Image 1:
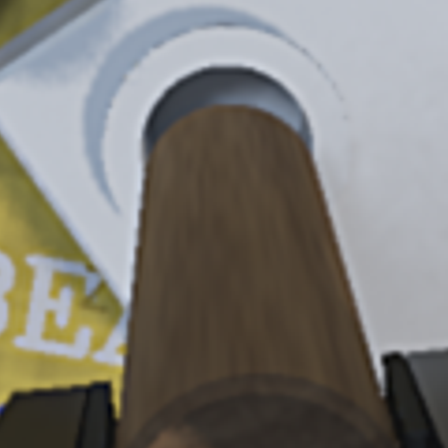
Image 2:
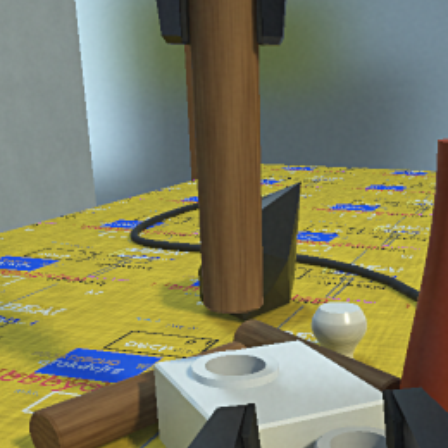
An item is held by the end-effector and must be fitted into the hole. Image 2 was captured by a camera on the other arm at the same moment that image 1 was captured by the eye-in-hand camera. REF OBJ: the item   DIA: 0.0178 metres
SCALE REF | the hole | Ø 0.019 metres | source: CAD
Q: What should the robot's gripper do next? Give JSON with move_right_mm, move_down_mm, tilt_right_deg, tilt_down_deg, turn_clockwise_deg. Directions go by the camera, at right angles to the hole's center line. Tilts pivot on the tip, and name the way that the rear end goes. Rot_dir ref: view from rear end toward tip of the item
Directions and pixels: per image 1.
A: {"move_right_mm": 0.0, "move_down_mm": -0.1, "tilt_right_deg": 0, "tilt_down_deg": 0, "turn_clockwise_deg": 0}
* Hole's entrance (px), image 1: [227, 151]
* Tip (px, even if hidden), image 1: [230, 190]
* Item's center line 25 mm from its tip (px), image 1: [236, 253]
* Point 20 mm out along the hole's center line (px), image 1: [230, 192]
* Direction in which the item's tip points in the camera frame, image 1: [-0.02, -0.32, 0.95]
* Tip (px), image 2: [233, 306]
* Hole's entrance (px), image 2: [235, 364]
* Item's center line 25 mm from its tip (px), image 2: [230, 220]
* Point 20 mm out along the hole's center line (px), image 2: [233, 301]
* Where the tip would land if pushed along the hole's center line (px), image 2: [235, 364]
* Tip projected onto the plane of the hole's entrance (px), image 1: [227, 152]
